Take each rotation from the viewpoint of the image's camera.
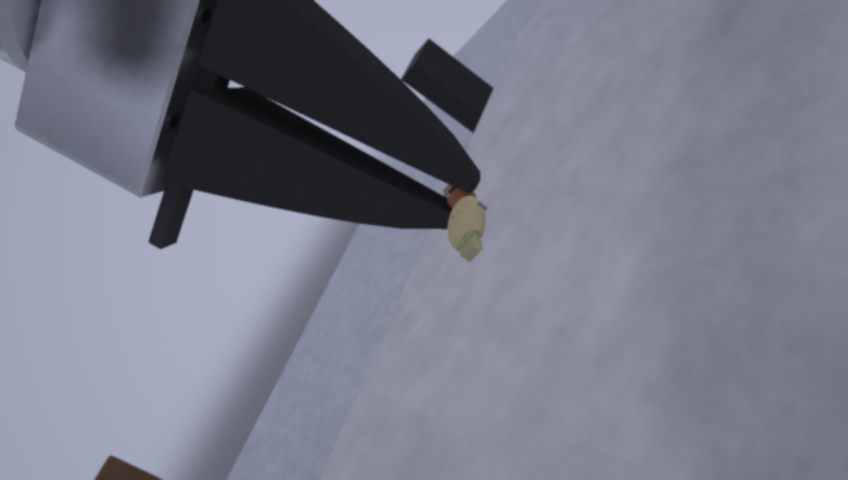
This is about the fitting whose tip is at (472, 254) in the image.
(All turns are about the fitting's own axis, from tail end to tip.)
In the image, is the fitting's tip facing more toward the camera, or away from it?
Toward
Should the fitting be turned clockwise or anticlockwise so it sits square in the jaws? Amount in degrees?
Anticlockwise, 16°
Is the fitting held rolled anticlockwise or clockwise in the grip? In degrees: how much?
Clockwise, 16°
